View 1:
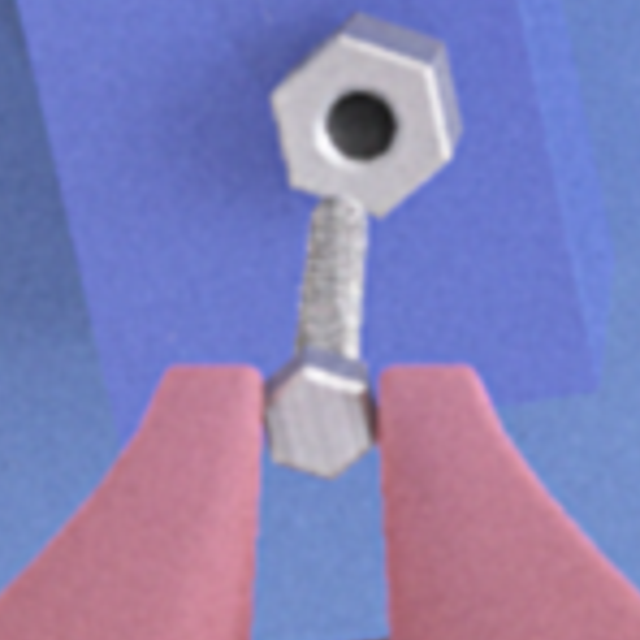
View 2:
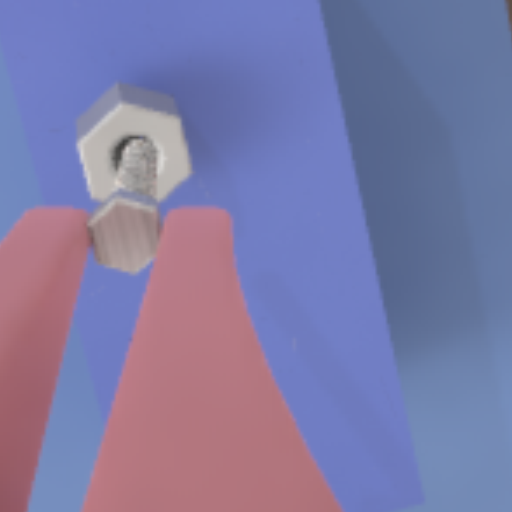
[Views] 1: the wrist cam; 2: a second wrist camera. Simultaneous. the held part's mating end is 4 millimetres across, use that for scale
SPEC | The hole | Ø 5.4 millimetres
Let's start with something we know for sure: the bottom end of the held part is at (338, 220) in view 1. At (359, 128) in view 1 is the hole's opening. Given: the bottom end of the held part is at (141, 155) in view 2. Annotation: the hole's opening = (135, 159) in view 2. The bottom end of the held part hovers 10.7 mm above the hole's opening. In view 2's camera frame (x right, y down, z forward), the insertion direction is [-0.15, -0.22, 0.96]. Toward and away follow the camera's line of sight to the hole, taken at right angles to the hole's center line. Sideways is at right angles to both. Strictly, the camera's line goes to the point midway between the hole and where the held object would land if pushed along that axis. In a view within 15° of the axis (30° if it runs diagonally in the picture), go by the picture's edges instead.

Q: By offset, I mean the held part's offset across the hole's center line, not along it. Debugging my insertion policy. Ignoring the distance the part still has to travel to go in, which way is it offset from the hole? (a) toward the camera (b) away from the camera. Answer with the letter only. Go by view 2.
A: a
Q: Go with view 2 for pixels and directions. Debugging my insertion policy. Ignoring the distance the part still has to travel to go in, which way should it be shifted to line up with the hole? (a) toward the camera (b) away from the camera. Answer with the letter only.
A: b
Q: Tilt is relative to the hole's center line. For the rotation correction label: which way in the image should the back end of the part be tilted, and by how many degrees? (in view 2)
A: Right, 5°
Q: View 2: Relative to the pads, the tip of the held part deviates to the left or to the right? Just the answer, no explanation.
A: Left
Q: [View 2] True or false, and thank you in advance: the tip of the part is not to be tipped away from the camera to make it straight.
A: True
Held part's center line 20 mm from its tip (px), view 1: (327, 339)
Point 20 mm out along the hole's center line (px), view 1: (318, 200)
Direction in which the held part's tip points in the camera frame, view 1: [0.04, -0.24, 0.97]
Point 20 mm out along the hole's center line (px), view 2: (147, 219)
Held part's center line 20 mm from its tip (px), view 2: (132, 201)
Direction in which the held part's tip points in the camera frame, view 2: [-0.04, -0.12, 0.99]
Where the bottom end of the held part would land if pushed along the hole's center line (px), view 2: (135, 126)
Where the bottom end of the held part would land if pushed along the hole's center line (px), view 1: (359, 180)
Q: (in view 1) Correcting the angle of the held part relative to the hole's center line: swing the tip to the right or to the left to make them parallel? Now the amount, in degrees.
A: 8 deg right
